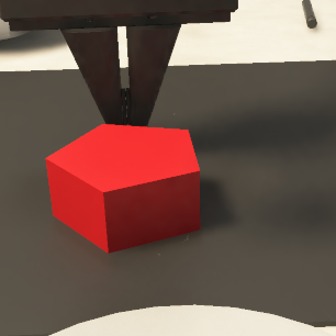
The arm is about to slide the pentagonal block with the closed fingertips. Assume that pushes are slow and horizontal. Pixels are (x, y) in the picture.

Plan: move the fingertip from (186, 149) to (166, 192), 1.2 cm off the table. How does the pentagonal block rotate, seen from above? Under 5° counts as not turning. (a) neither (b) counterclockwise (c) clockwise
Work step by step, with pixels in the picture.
In the picture, it goes mostly down.
The center of mass is at (129, 182). Projected to the push's height, it's at (130, 189).
The push's line passes right of the center of mass.
Pushing down, right of the center of mass, turns it clockwise.
Answer: c
